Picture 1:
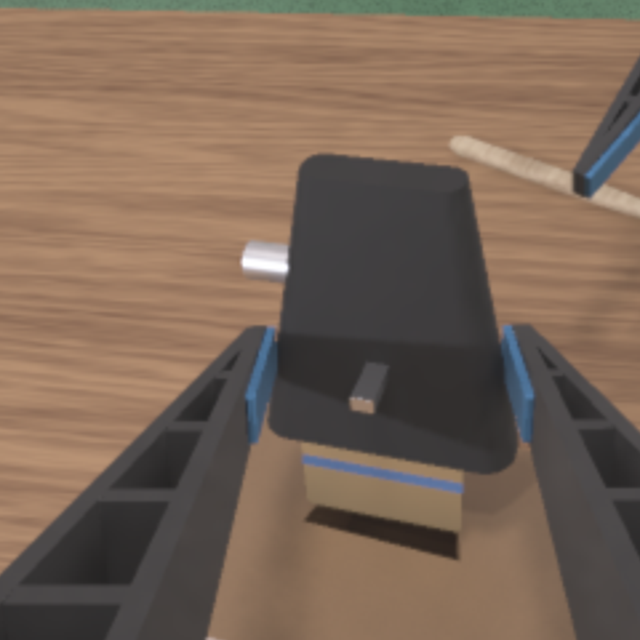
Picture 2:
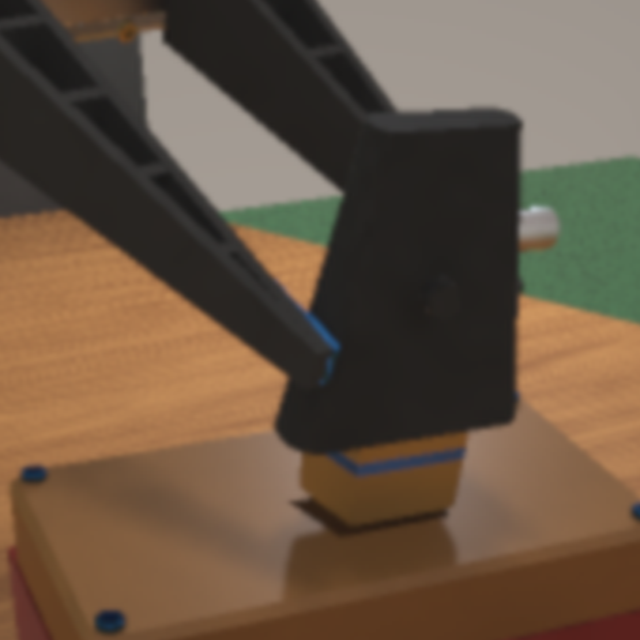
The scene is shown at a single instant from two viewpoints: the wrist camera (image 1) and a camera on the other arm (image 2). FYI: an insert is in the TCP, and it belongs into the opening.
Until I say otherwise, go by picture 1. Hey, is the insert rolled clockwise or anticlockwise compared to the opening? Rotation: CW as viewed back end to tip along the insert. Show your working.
Across its tip, its midline runs from (325, 479) to (462, 505)
Matched to the opening, that would run from (326, 477) to (461, 506)
So it's rolled about 2° anticlockwise
Answer: Anticlockwise
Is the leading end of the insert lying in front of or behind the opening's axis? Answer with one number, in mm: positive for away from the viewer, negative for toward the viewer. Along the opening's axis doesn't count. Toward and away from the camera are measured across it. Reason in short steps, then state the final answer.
Picture 1: tip at (392, 491), opening at (391, 509)
Picture 2: tip at (385, 497), opening at (378, 507)
Let g be the gap along the axis, d the offset away from picture 1's camera, and s the offset to the right in picture 1
s ≈ 0.3 mm
In picture 1 it looks 3.7 mm out along the axis: 0.62 g + 0.78 d = 3.7
In picture 2 it looks 2.1 mm out along the axis: 0.86 g - 0.35 d - 0.36 s = 2.1
Solving: g = 3.4 mm, d = 2.0 mm
Answer: 2.0
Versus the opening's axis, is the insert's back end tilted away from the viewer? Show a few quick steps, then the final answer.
Tip at (392, 491)
50 mm back along its center line: (386, 299)
If it were straight, that would be at (390, 311)
The difference has a component of 13.1 px away from the viewer
At about 3.56 px/mm, that's 13.1 / 3.56 = 3.7 mm
Its back end leans asin(3.7 / 50) = 4° that way, so its tip points toward the viewer
Answer: Yes
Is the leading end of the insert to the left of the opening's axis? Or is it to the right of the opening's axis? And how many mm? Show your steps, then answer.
Tip at (392, 491), opening at (391, 509)
Gap along the axis ≈ 3.4 mm
Pushed straight in, it lands at (393, 502)
Its miss has a component of 1.6 px to the right
Scale that way ≈ 4.69 px/mm
Offset = 1.6 / 4.69 = 0.3 mm
Answer: 0.3 mm right
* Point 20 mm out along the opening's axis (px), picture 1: (390, 446)
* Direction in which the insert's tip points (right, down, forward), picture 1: [0.03, 0.80, 0.59]
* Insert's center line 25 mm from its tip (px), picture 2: (402, 388)
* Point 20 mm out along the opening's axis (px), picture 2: (385, 420)
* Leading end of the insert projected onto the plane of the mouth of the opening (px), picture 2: (384, 511)
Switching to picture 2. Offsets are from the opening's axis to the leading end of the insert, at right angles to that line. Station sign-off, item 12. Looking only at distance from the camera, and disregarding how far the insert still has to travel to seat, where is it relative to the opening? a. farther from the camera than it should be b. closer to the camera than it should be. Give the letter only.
b
